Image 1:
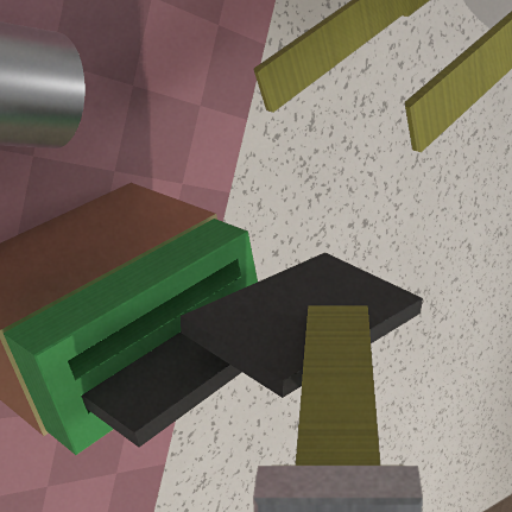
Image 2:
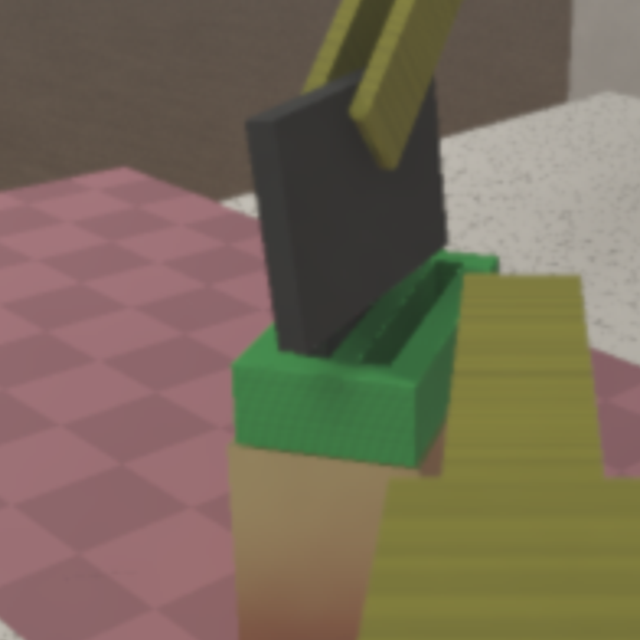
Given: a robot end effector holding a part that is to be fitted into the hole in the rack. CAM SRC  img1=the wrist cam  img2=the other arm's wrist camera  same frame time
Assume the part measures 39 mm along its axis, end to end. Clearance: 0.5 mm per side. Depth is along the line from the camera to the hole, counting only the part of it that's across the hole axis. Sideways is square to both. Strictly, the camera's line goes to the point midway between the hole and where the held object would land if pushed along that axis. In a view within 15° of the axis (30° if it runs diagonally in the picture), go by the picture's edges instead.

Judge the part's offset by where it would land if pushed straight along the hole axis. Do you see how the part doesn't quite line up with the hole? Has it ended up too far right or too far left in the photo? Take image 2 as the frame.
It's ended up too far left.
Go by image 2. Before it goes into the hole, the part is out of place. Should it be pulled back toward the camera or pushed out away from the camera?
Pushed out
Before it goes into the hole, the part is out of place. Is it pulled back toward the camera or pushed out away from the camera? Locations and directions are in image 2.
Pulled back
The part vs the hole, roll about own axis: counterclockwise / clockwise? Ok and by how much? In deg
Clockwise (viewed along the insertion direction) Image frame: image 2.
Clockwise, 10 degrees
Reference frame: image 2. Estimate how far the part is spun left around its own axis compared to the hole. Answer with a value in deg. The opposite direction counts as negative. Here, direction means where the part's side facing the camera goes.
10
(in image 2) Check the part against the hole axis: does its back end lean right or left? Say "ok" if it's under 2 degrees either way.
Left
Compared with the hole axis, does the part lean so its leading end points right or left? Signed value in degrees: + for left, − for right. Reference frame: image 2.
-6
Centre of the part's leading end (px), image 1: (258, 288)
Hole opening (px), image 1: (162, 314)
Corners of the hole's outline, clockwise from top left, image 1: (68, 361), (237, 259), (241, 276), (75, 380)
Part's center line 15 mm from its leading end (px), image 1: (295, 308)
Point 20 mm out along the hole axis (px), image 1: (207, 338)
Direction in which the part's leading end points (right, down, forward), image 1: [-0.75, -0.37, 0.54]
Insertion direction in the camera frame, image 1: [-0.74, -0.29, 0.60]
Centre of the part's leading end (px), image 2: (371, 293)
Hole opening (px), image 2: (415, 307)
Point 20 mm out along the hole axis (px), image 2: (415, 212)
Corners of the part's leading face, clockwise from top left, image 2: (278, 352), (425, 243), (449, 245), (306, 355)
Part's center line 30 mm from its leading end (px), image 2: (353, 129)
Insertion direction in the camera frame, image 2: [-0.04, 0.91, 0.42]
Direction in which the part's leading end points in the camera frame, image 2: [0.06, 0.91, 0.41]
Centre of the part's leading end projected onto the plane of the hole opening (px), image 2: (372, 356)
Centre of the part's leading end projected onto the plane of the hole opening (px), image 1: (231, 276)
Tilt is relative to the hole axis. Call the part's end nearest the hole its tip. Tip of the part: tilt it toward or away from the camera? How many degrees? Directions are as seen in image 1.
Away, 5°
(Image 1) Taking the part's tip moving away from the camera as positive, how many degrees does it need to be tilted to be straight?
5°
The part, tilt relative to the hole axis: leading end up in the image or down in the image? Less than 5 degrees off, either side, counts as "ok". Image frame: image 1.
ok
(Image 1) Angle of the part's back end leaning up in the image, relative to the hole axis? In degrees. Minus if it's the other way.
-4
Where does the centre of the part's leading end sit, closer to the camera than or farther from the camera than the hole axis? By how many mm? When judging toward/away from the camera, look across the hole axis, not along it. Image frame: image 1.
Farther, 17.6 mm
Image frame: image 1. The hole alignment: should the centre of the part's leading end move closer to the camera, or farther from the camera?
Closer
